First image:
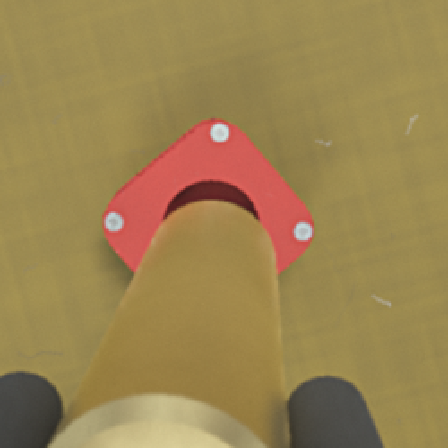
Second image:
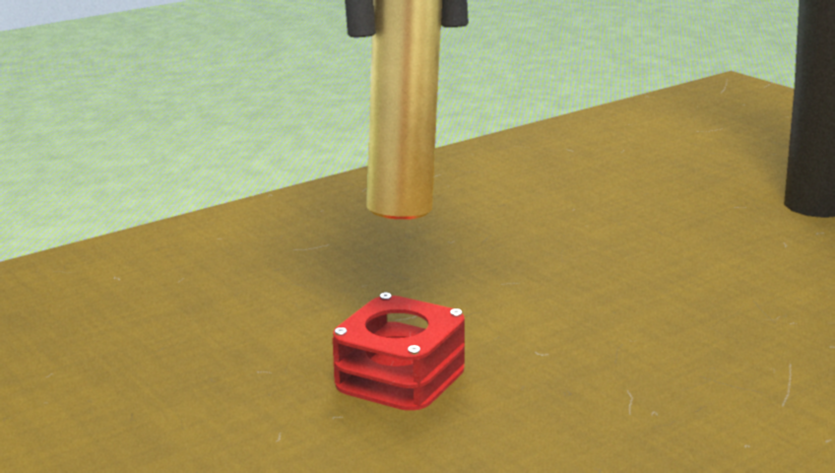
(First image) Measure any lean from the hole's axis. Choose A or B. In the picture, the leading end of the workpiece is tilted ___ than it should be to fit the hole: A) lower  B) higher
B
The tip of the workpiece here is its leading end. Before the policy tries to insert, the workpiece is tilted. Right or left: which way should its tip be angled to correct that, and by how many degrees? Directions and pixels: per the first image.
Left, 5 degrees
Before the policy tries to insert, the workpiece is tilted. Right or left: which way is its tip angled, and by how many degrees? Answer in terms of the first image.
Right, 5 degrees
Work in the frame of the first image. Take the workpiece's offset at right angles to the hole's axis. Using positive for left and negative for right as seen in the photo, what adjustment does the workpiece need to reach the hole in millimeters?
-2 mm
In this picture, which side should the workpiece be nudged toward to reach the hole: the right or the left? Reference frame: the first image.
It should be nudged toward the right.
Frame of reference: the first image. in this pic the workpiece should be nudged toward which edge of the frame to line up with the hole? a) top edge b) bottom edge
b
